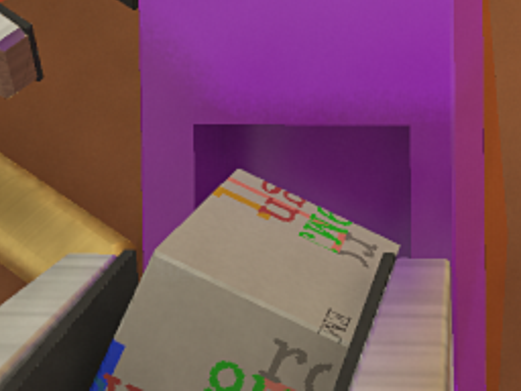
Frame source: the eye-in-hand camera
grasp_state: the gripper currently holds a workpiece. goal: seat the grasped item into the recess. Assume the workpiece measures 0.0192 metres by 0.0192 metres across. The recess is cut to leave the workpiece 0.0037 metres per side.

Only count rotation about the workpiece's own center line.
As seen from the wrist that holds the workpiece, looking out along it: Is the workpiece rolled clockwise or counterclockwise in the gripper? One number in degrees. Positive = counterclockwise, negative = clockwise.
-26
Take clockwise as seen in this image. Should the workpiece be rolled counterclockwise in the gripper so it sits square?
Yes
